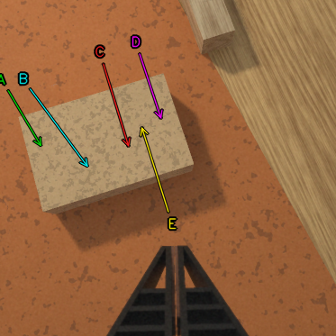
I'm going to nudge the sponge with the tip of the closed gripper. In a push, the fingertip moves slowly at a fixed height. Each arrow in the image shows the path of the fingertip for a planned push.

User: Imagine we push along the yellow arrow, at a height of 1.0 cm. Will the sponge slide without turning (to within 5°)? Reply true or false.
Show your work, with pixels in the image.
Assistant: The push goes from (168, 212) to (141, 128).
In the image, it goes mostly up.
The center of mass is at (108, 145).
The push's line passes right of the center of mass.
Pushing up, right of the center of mass, turns it counterclockwise.
Answer: false
